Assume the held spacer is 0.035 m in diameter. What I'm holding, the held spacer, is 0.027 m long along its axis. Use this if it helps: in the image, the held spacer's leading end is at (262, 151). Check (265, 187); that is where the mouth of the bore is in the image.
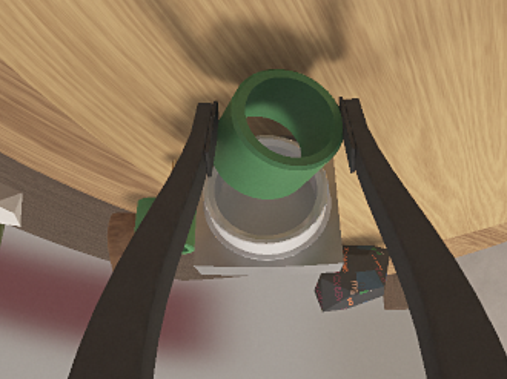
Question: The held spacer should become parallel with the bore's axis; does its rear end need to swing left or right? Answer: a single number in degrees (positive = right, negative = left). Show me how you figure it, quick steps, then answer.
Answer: Leading end at (262, 151)
20 mm back along its center line: (282, 126)
If it were straight, that would be at (259, 126)
The difference has a component of 23.2 px right
At about 3.37 px/mm, that's 23.2 / 3.37 = 6.9 mm
Its rear end leans asin(6.9 / 20) = 20° that way, so its leading end points left
So: -20
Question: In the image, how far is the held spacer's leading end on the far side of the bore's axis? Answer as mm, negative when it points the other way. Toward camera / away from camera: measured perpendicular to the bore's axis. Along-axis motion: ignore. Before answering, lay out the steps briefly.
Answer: Leading end at (262, 151), bore at (265, 187)
Gap along the axis ≈ 18.9 mm
Pushed straight in, it lands at (264, 171)
Its miss has a component of 16.3 px away from the camera
Scale that way ≈ 2.48 px/mm
Offset = 16.3 / 2.48 = 6.6 mm
So: 6.6
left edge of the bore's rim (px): (213, 191)
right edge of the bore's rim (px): (316, 181)
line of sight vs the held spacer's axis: 30°
